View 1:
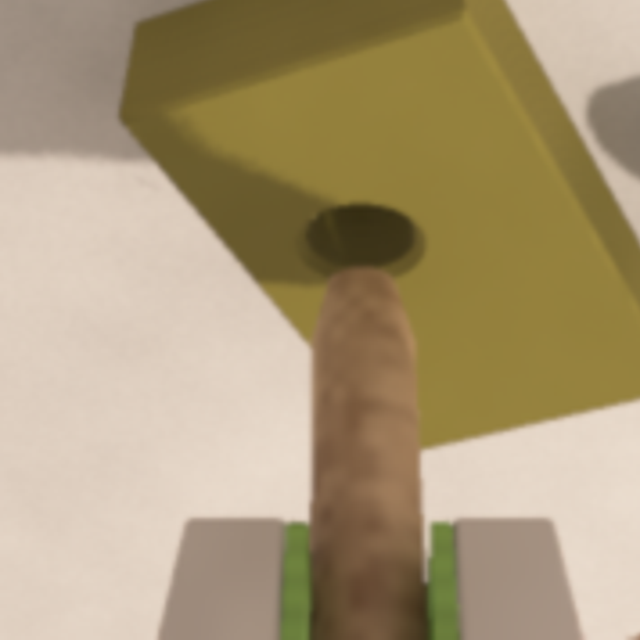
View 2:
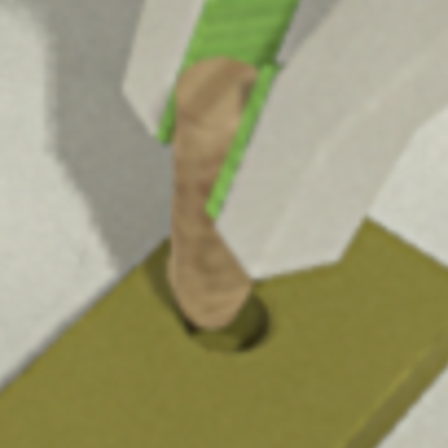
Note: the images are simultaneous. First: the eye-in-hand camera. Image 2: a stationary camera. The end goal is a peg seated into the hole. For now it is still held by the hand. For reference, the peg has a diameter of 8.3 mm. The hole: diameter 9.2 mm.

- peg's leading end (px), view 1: [361, 284]
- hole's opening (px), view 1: [361, 244]
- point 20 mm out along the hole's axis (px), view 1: [360, 484]
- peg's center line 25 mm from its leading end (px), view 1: [369, 622]
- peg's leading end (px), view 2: [209, 304]
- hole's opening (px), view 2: [226, 311]
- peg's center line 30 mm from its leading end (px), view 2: [220, 116]
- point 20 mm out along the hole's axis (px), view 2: [251, 181]
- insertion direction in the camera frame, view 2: [-0.06, 0.75, 0.66]
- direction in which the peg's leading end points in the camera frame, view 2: [0.03, 0.71, 0.71]
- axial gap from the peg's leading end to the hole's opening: 2.2 mm
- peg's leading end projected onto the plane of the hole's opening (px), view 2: [207, 318]
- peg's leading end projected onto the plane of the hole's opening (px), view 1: [361, 261]
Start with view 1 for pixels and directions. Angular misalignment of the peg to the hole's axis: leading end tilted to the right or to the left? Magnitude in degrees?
left, 1.5°
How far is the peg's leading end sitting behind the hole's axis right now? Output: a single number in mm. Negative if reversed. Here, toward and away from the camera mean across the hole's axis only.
2.3
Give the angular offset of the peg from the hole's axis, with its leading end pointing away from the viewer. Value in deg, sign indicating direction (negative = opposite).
-6.0
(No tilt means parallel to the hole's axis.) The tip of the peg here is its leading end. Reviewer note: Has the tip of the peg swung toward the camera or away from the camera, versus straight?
The tip has swung 6.0° toward the camera.
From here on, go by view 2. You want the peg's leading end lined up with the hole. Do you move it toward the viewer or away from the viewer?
away
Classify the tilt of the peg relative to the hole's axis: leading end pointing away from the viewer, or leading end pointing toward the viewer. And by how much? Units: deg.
away, 4.8°
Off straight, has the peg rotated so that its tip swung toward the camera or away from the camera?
Away from the camera
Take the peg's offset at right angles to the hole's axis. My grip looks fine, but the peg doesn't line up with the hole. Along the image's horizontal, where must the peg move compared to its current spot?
To the right of it.
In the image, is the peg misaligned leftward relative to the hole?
Yes
